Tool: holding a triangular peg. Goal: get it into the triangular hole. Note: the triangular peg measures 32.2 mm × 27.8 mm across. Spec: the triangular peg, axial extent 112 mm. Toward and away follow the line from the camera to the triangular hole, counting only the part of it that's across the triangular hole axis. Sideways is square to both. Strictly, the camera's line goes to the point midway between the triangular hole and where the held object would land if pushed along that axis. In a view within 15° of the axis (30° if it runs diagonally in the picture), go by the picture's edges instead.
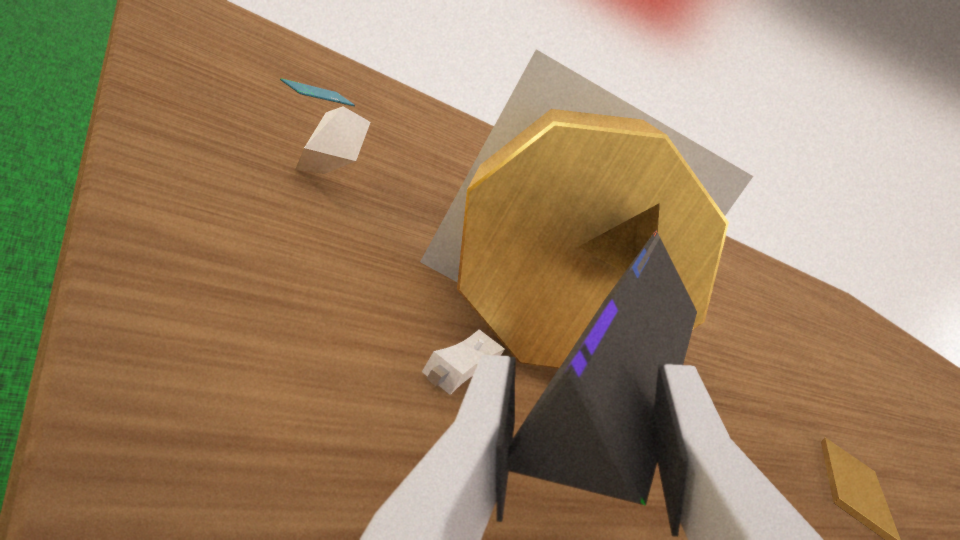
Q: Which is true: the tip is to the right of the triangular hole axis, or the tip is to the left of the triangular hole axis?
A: right

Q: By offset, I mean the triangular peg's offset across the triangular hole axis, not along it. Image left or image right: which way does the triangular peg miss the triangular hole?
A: Image right

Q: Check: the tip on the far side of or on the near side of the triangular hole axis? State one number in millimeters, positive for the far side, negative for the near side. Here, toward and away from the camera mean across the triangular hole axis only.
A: 9.3

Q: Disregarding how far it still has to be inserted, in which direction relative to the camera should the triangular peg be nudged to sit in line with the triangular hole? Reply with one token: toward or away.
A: toward

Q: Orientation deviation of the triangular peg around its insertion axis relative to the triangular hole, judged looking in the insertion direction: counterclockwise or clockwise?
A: counterclockwise

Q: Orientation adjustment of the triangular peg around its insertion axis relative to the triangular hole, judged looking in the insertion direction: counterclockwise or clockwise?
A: clockwise

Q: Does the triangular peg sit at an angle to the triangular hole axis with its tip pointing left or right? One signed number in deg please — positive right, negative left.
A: 15.5

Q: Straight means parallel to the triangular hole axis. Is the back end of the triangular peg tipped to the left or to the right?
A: left

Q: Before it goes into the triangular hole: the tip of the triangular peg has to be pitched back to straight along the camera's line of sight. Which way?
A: Toward the lens

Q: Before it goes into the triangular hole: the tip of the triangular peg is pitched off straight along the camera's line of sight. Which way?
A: Away from the lens

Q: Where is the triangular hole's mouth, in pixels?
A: (630, 246)

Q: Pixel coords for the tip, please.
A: (652, 279)

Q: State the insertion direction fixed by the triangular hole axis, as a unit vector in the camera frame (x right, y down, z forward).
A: [0.09, -0.32, 0.94]

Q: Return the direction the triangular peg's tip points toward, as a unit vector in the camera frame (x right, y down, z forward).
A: [0.39, -0.29, 0.87]

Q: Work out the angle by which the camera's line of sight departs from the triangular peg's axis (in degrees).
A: 19.8

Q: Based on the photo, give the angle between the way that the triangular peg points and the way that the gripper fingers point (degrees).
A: 16.3

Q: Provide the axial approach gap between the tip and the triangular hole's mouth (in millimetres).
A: 15.5

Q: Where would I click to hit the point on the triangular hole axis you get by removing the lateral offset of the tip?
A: (636, 259)

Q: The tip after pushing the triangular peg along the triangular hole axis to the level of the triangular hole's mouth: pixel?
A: (645, 265)
